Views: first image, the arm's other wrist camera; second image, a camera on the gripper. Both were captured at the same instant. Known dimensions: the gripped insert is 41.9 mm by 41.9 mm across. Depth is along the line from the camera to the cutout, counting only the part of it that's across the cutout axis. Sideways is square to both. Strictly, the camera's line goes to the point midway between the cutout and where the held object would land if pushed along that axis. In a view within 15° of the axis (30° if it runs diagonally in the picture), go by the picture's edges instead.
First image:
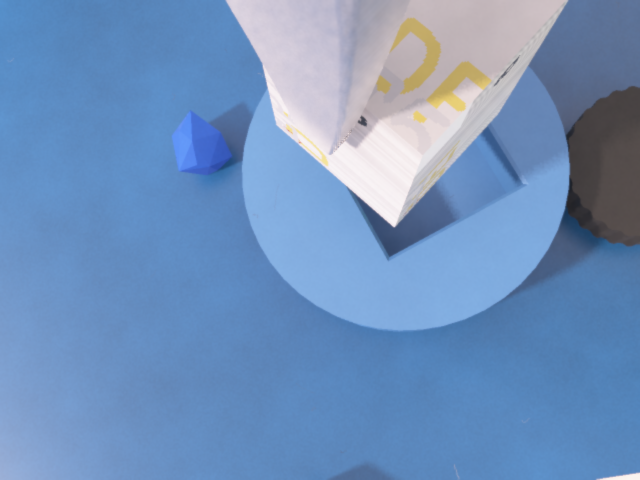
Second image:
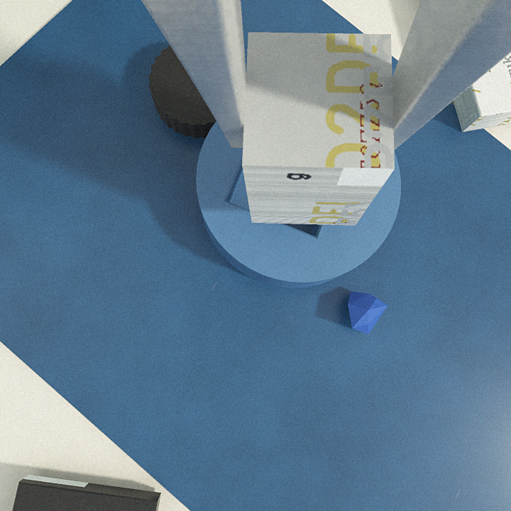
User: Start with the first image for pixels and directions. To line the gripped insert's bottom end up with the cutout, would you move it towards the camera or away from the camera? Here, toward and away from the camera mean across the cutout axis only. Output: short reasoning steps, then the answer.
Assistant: The first image: leading end at (387, 119), cutout at (418, 155)
The second image: leading end at (304, 175), cutout at (288, 175)
Let g be the gap along the axis, d the offset away from the first image's camera, and s the offset to the right in the first image
s ≈ -9.3 mm
In the first image it looks 8.7 mm out along the axis: 0.27 g + 0.96 d + 0.08 s = 8.7
In the second image it looks 2.3 mm out along the axis: 0.36 g - 0.78 d + 0.51 s = 2.3
Solving: g = 25.4 mm, d = 2.7 mm
Final answer: towards

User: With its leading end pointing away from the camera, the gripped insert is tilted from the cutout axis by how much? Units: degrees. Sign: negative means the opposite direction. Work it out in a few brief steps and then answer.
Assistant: If it were straight, the gripped insert would be seen about 18° from end-on
It's seen about 22° from end-on
Its upper end leans 22 - 18 = 4° away from the camera, so its leading end points towards the camera
Final answer: -4

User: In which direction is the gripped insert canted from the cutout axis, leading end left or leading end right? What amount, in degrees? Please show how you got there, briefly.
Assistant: Leading end at (387, 119)
50 mm back along its center line: (406, 24)
If it were straight, that would be at (384, 37)
The difference has a component of 21.1 px right
At about 5.14 px/mm, that's 21.1 / 5.14 = 4.1 mm
Its upper end leans asin(4.1 / 50) = 5° that way, so its leading end points left
Final answer: left, 5°

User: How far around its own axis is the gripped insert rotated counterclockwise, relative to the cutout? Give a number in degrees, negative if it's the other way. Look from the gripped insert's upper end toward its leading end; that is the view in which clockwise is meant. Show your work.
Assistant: Across its leading end, its midline runs from (329, 70) to (447, 169)
Matched to the cutout, that would run from (349, 55) to (426, 185)
So it's rolled about 19° counterclockwise
Final answer: 19
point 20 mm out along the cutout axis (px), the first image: (421, 136)
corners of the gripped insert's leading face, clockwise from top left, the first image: (380, 18), (498, 113), (394, 227), (276, 124)
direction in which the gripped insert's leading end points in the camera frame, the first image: [0.02, 0.20, 0.98]
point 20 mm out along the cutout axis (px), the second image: (294, 159)
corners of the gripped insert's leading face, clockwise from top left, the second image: (255, 127), (354, 129), (355, 225), (251, 222)
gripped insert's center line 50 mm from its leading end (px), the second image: (315, 113)
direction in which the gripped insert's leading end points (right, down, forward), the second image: [0.02, 0.20, 0.98]
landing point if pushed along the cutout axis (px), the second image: (295, 193)
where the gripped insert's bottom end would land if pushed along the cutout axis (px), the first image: (388, 146)
